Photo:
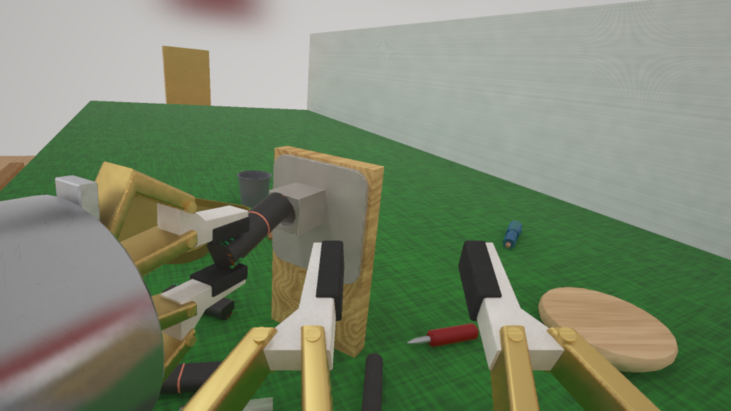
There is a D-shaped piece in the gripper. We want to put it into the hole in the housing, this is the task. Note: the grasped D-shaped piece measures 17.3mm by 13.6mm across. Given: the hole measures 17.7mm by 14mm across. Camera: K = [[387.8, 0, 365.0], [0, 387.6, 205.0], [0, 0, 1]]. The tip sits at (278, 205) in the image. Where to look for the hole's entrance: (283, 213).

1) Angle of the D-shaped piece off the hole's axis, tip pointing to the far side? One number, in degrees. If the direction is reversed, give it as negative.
6
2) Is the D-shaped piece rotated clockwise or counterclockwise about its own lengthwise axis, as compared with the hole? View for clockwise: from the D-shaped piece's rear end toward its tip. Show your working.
Across its tip, its midline runs from (274, 192) to (283, 217)
Matched to the hole, that would run from (277, 192) to (279, 217)
So it's rolled about 17° counterclockwise
=> counterclockwise
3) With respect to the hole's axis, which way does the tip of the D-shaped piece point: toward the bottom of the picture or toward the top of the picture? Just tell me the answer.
up
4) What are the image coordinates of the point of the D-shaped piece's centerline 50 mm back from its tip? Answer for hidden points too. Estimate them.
(230, 247)
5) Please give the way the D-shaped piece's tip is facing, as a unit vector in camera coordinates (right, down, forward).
[0.30, -0.44, 0.85]
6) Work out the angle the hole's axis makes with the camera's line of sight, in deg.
44°
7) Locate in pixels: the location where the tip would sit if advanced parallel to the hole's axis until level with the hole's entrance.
(283, 203)
